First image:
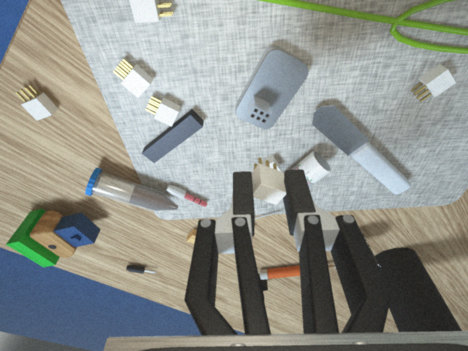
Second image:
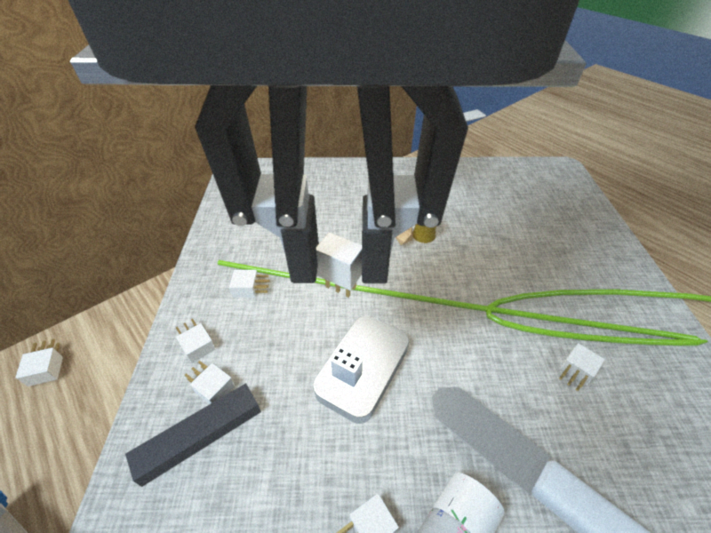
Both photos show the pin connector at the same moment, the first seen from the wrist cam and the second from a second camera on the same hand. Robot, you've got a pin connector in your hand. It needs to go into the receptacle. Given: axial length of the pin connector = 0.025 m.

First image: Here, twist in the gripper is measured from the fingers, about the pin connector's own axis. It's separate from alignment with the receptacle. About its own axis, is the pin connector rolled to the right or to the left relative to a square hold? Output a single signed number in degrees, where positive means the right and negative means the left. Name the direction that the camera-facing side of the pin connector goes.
28
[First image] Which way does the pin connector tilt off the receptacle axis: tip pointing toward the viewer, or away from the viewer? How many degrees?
1 degree toward
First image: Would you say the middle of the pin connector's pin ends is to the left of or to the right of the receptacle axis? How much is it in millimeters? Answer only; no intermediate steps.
1.8 mm left
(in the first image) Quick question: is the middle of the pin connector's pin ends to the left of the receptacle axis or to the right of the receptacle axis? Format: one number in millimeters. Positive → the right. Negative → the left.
-1.8
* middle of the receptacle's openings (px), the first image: (260, 115)
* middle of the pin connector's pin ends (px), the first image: (264, 164)
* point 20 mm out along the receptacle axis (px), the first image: (262, 129)
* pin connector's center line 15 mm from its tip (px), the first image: (267, 181)
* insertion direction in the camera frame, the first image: [-0.01, -0.67, 0.74]
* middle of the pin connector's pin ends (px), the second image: (340, 287)
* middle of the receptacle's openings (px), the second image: (346, 358)
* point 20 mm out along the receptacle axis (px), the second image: (346, 338)
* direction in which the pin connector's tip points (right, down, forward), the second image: [0.00, 0.66, 0.75]
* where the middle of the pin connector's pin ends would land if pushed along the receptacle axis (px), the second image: (343, 356)
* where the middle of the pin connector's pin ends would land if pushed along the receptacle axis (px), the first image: (257, 114)
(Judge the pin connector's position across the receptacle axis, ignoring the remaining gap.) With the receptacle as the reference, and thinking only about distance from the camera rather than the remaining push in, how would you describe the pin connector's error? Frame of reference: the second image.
Further from the camera than the target
